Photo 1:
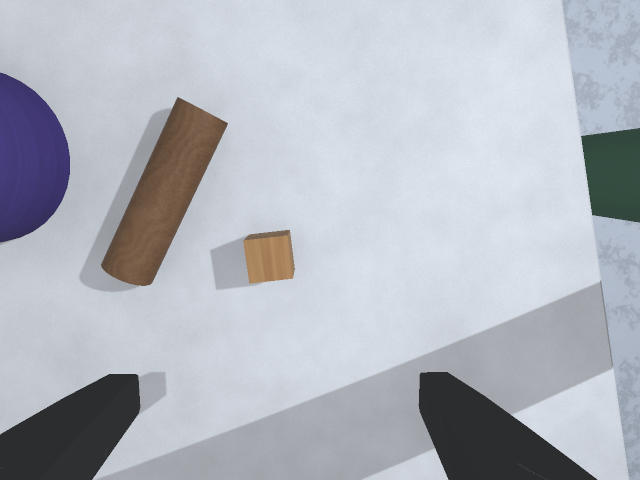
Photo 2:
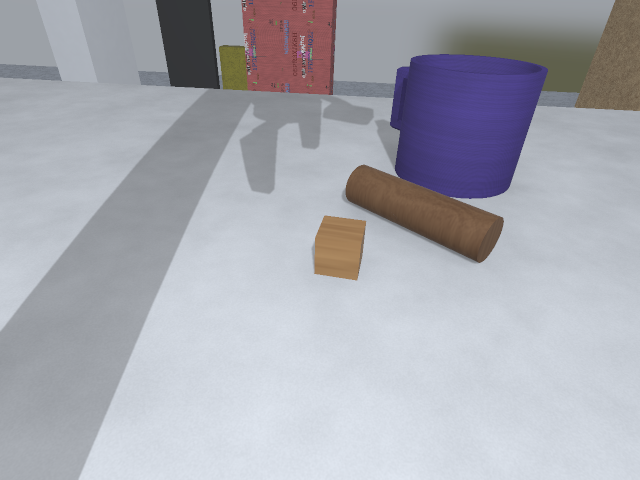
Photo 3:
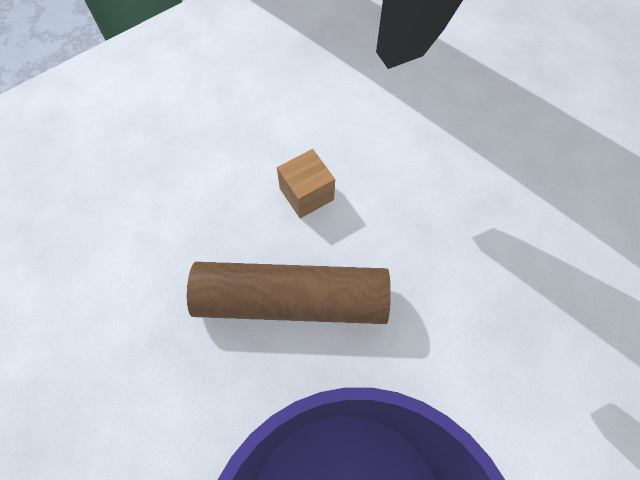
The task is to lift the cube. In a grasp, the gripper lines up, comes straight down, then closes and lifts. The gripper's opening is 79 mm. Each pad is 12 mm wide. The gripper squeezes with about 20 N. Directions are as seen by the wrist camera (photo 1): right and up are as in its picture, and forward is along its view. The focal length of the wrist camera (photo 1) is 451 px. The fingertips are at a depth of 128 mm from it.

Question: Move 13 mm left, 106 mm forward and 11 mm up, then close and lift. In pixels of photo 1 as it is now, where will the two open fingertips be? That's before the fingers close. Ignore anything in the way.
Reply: (196, 300) and (349, 299)

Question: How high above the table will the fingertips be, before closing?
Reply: 10 mm

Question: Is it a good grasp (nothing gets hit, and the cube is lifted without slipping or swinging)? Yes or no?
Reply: No
